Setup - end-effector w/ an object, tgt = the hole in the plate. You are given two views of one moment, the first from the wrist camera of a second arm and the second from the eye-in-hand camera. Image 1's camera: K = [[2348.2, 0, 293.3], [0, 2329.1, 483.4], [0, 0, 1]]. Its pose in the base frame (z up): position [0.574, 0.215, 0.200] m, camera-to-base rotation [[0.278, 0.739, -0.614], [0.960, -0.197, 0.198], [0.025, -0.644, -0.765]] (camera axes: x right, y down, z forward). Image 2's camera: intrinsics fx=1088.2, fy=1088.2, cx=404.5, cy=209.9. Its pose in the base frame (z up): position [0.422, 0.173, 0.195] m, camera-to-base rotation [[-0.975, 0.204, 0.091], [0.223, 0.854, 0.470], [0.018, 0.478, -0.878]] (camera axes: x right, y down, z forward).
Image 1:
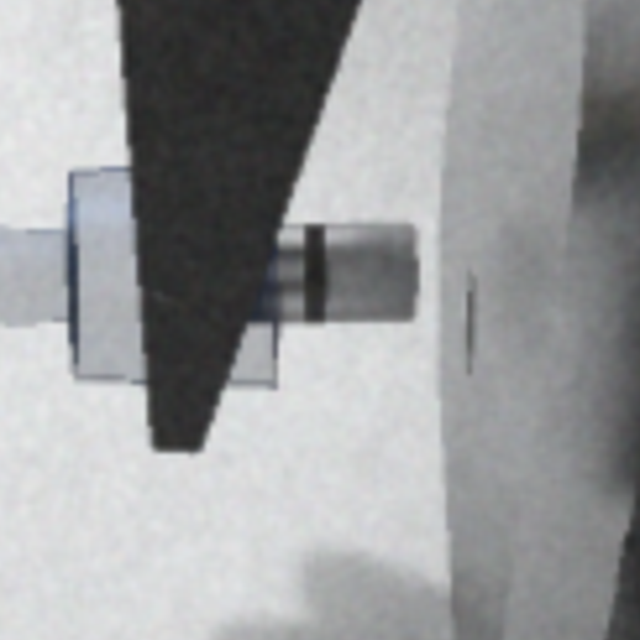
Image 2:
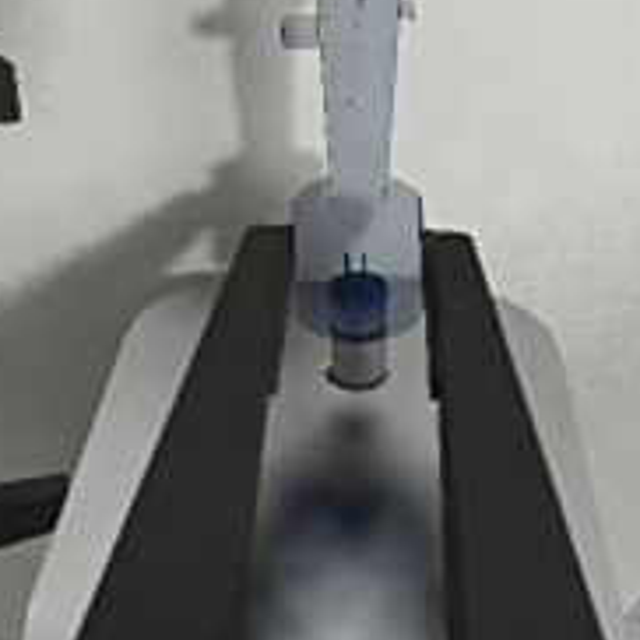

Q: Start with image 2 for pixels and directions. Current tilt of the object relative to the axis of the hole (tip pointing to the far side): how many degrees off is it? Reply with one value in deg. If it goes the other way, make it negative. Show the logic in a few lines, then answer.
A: Tip at [358, 368]
50 mm back along its center line: [358, 41]
If it were straight, that would be at [371, 42]
The difference has a component of 0.6 px to the far side
At about 2.77 px/mm, that's 0.6 / 2.77 = 0.2 mm
Its tail end leans asin(0.2 / 50) = 0° that way
Answer: 0
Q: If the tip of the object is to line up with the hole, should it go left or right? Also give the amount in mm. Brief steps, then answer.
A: Tip at [358, 368], hole at [356, 371]
Gap along the axis ≈ 4.9 mm
Pushed straight in, it lands at [357, 395]
Its miss has a component of 1.8 px right
Scale that way ≈ 6.67 px/mm
Offset = 1.8 / 6.67 = 0.3 mm
Answer: left, 0.3 mm
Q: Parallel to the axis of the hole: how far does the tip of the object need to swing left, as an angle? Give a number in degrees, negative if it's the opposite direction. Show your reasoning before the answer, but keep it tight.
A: Tip at [358, 368]
50 mm back along its center line: [358, 41]
If it were straight, that would be at [371, 42]
The difference has a component of 12.6 px left
At about 8.09 px/mm, that's 12.6 / 8.09 = 1.6 mm
Its tail end leans asin(1.6 / 50) = 2° that way, so its tip points right
Answer: 2
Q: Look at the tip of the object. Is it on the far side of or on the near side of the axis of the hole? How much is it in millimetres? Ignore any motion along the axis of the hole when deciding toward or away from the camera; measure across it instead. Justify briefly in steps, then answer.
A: Image 2: tip at [358, 368], hole at [356, 371]
Image 1: tip at [414, 272], hole at [469, 325]
Let g be the gap along the axis, d the offset away from image 2's camera, and s the offset to the right in image 2
s ≈ 0.3 mm
In image 2 it looks 0.4 mm out along the axis: 0.8 g + 0.6 d = 0.4
In image 1 it looks -4.3 mm across the axis (down is positive): 0.69 d - 0.72 s = -4.3
Solving: g = 4.9 mm, d = -5.9 mm
Answer: near side, 5.9 mm
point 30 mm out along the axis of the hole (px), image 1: [106, 320]
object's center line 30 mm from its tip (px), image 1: [42, 276]
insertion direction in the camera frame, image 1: [1.00, 0.01, 0.02]
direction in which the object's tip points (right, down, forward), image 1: [1.00, -0.01, 0.04]
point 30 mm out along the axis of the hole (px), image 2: [363, 197]
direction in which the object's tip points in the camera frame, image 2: [-0.02, 0.88, 0.47]
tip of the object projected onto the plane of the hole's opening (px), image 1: [475, 273]
